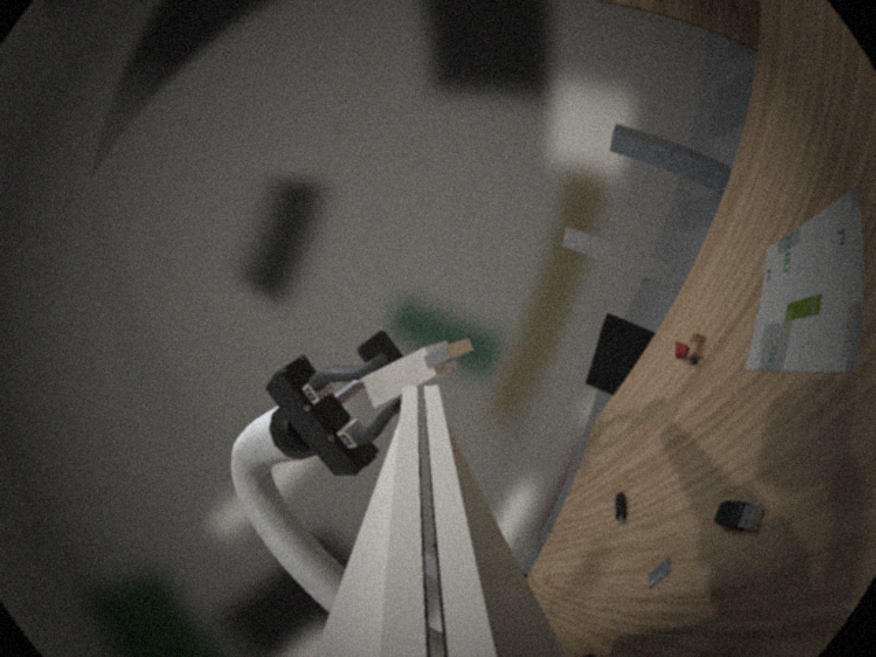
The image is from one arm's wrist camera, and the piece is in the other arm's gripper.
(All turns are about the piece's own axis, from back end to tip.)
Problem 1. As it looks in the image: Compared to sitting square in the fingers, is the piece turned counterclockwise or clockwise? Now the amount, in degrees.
Clockwise, 19 degrees

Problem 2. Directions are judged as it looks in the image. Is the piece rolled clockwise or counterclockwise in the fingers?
Clockwise
